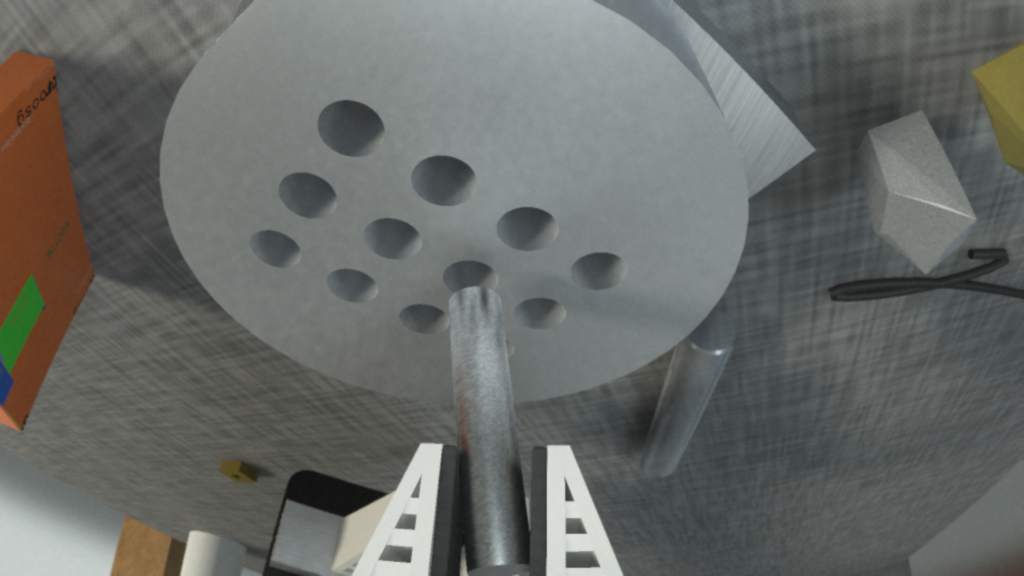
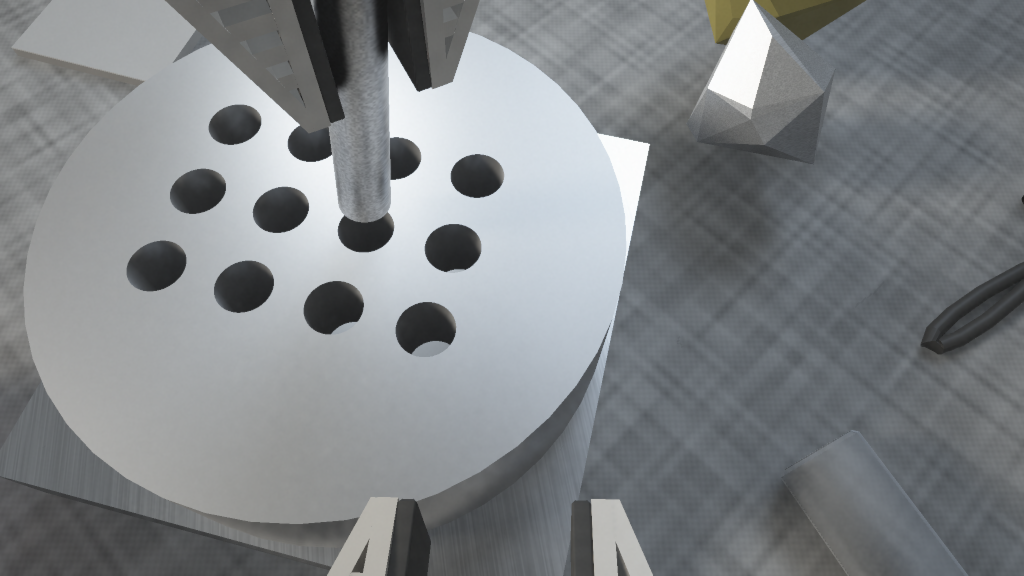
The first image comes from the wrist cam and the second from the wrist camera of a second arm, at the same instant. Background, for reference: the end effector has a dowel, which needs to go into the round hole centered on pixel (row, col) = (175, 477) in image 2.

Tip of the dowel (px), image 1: (474, 303)
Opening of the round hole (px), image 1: (598, 271)
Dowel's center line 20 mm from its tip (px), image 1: (483, 399)
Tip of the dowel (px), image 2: (364, 201)
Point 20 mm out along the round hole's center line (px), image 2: (473, 106)
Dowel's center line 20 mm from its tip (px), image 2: (359, 124)
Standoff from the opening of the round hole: 6.7 mm
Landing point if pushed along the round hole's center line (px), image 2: (370, 221)
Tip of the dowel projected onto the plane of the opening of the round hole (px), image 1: (477, 275)
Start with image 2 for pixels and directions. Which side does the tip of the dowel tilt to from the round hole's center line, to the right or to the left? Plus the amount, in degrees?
8 degrees left
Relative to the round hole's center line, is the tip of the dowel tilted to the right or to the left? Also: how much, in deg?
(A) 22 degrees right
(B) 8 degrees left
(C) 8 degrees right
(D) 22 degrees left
B
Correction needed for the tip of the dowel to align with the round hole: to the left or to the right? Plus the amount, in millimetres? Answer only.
22.1 mm right
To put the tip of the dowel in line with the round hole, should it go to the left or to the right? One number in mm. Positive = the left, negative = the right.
-22.1
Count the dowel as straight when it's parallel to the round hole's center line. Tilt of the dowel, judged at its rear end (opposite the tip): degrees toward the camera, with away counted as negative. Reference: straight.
-2°
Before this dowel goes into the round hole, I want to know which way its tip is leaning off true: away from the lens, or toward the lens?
Toward the lens
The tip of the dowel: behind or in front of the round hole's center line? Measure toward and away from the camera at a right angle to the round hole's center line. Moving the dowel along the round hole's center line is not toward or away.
In front
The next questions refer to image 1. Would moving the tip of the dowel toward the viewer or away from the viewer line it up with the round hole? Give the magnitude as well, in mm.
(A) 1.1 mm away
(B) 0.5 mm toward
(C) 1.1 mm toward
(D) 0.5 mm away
C
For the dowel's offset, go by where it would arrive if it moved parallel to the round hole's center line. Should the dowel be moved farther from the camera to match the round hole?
No
